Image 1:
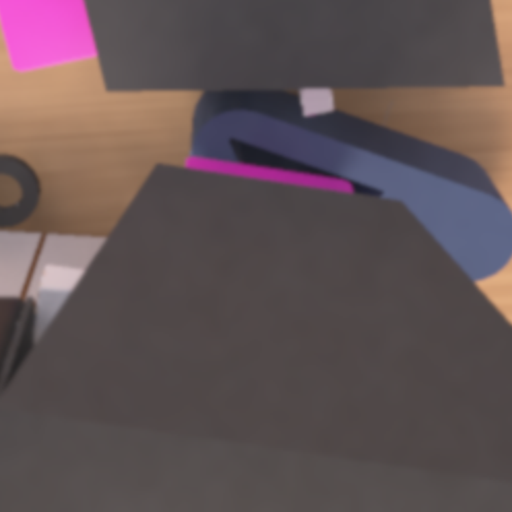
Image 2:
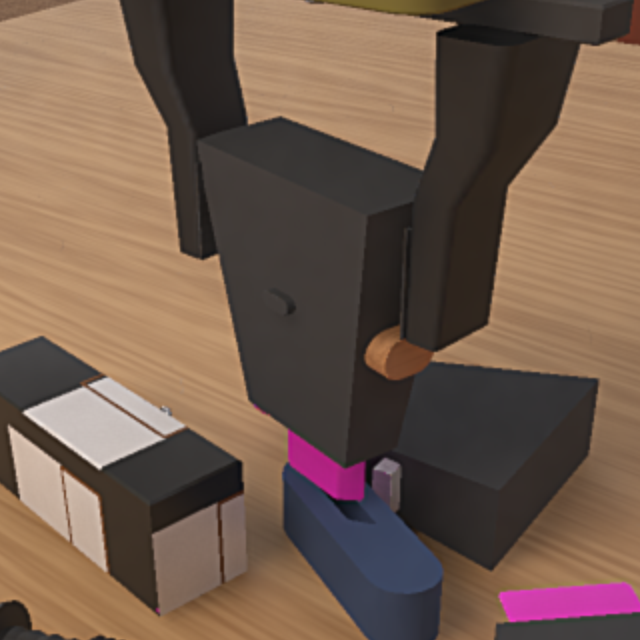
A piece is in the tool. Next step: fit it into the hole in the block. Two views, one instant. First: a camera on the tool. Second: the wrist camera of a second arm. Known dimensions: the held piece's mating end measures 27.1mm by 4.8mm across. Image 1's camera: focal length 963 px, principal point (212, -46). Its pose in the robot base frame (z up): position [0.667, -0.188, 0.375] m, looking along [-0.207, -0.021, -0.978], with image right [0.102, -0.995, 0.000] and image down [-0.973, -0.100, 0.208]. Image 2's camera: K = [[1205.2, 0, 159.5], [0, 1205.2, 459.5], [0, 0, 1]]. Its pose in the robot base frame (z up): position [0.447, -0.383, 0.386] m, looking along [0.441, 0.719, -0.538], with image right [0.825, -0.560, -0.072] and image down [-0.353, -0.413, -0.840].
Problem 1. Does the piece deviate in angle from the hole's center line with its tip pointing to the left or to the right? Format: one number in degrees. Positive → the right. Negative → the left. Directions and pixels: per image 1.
0.0
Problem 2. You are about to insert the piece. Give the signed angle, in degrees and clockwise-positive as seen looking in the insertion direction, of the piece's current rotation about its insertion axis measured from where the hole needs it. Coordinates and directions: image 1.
-11.1°
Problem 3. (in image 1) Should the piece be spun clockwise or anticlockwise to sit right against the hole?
clockwise
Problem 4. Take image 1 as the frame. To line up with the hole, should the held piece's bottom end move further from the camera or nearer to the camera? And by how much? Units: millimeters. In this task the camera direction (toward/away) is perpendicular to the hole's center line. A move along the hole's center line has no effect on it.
further, 1.2 mm
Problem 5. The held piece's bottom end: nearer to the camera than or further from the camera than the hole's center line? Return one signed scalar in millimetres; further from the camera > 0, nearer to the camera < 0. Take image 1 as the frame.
-1.2
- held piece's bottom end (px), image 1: (265, 181)
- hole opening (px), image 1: (302, 177)
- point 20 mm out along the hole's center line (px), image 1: (314, 238)
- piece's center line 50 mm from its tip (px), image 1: (289, 377)
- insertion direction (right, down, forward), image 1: [0.00, -0.21, 0.98]
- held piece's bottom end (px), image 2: (319, 478)
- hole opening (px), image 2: (338, 494)
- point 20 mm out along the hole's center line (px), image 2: (339, 420)
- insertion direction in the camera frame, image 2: [0.07, 0.84, 0.54]
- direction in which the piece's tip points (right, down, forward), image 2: [0.07, 0.84, 0.54]
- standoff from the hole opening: 1.8 mm
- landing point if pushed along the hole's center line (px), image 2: (319, 484)
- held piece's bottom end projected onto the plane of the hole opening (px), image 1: (265, 176)
